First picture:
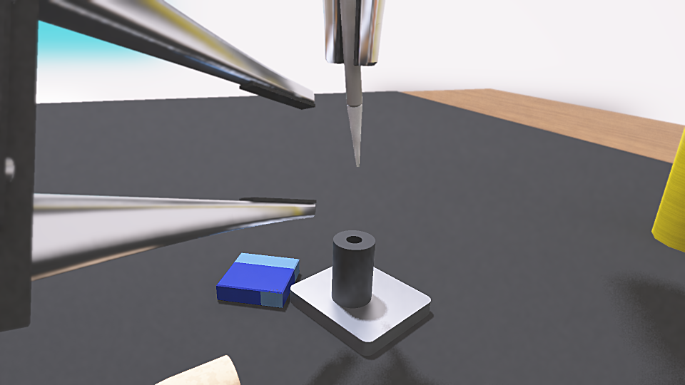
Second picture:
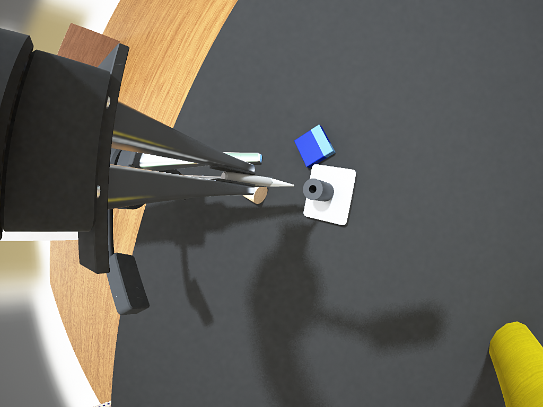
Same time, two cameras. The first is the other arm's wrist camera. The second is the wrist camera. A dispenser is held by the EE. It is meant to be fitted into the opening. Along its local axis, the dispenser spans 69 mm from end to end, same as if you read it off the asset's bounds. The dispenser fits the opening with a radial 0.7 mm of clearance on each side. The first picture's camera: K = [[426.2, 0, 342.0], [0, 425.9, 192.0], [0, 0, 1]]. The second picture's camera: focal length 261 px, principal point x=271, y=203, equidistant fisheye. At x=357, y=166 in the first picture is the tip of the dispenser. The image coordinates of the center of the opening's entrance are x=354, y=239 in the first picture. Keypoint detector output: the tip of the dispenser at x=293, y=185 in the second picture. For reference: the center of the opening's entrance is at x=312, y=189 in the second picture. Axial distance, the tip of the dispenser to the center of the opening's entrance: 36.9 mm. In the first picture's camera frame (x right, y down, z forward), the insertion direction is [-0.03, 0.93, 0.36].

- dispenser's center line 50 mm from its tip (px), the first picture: x=351, y=50
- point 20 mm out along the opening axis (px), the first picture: x=356, y=200
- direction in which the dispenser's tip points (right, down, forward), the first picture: [0.07, 0.86, 0.50]
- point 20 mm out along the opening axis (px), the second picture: x=303, y=187
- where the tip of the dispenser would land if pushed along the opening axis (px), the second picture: x=312, y=189
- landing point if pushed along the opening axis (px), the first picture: x=354, y=240
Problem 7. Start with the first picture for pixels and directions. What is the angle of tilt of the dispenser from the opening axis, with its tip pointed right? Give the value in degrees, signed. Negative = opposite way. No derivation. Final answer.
+5
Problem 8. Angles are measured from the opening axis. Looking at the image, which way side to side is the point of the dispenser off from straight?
Right
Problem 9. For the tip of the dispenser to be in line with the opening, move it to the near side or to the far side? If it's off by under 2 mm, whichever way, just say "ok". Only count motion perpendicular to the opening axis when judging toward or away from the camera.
ok
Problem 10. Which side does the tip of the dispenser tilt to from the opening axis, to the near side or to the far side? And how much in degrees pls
far side, 9°
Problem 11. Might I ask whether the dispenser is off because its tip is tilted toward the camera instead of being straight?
No
